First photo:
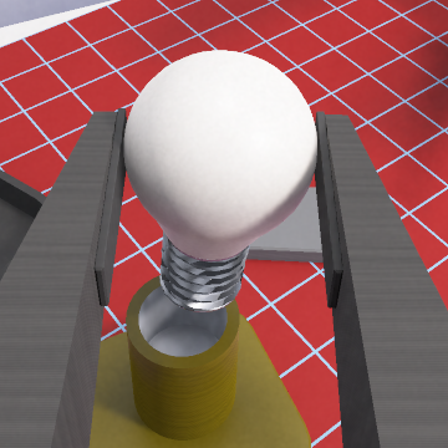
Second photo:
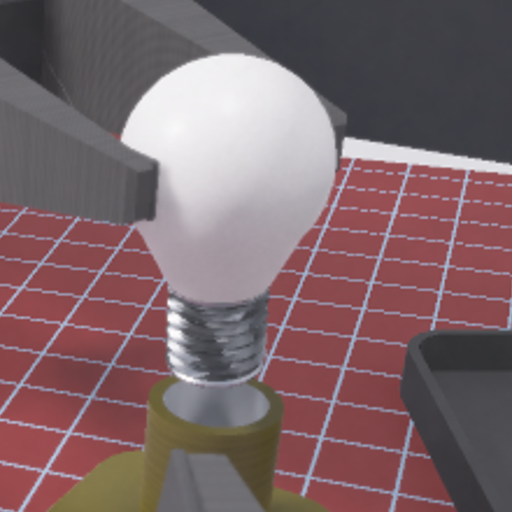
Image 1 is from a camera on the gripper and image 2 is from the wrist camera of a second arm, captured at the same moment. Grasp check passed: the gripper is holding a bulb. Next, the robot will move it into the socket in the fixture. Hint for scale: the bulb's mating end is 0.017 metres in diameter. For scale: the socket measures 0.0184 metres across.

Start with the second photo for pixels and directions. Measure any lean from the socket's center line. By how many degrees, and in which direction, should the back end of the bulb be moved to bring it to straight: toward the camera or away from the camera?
5°, away from the camera
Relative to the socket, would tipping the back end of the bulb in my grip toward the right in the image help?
Yes
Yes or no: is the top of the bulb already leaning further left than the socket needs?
yes
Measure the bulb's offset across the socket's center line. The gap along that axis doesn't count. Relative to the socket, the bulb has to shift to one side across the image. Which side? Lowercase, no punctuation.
right
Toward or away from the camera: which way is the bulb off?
Toward the camera
